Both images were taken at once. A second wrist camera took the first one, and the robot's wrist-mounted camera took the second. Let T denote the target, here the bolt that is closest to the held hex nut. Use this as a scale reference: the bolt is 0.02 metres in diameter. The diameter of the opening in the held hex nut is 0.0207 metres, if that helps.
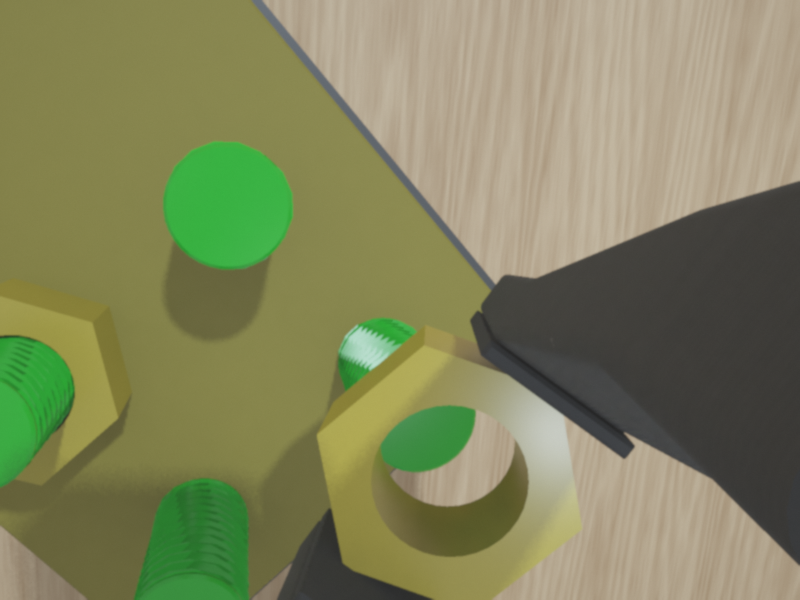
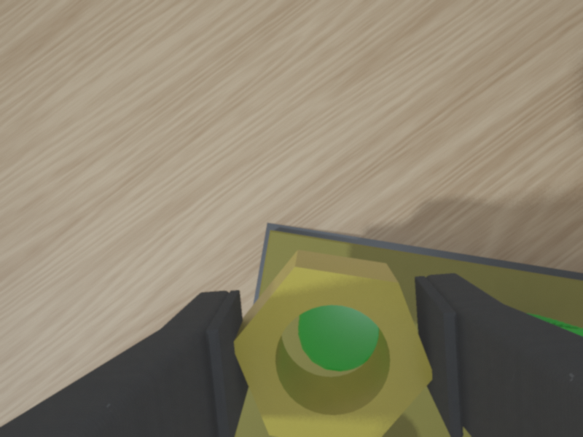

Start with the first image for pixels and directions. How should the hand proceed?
Swing the held hex nut's back end 14 degrees right and 3 degrees toward the bottom of the picture, pivoting on its leading end. Move the held hex nut 1.5 mm left. Then guide it straight on.
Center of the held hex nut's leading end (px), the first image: [447, 441]
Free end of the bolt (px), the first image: [421, 419]
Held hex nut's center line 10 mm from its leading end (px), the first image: [448, 463]
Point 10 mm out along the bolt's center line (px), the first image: [436, 440]
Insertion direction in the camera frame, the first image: [-0.20, -0.17, 0.97]
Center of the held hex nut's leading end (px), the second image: [330, 329]
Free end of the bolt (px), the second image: [338, 329]
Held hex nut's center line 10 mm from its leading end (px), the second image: [331, 346]
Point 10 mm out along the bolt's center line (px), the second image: [335, 334]
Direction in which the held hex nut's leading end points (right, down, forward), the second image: [0.04, -0.12, 0.99]
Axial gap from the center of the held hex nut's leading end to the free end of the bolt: 11.1 mm
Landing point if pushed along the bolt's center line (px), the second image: [334, 324]
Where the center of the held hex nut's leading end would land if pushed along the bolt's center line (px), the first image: [430, 418]
